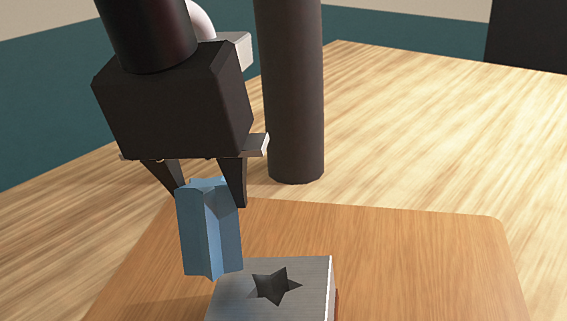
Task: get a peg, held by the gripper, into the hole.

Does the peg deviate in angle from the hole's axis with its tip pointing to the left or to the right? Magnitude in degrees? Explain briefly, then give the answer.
Tip at (214, 269)
50 mm back along its center line: (207, 205)
If it were straight, that would be at (201, 213)
The difference has a component of 7.5 px to the right
At about 1.43 px/mm, that's 7.5 / 1.43 = 5.2 mm
Its tail end leans asin(5.2 / 50) = 6° that way, so its tip points to the left
So: 6° left

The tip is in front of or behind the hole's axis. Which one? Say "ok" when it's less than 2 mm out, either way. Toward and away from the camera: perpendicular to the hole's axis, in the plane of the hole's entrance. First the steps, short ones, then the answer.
Tip at (214, 269), hole at (272, 285)
Gap along the axis ≈ 13.7 mm
Pushed straight in, it lands at (218, 283)
Its miss has a component of 15.1 px away from the viewer
Scale that way ≈ 0.88 px/mm
Offset = 15.1 / 0.88 = 17.2 mm
So: Behind

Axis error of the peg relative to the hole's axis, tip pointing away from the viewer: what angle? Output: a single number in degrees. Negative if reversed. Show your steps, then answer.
If it were straight, the peg would be seen about 53° from end-on
It's seen about 64° from end-on
Its tail end leans 64 - 53 = 11° away from the viewer, so its tip points toward the viewer
So: -11
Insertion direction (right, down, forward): [0.13, 0.88, 0.46]
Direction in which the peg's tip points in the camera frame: [0.07, 0.96, 0.26]
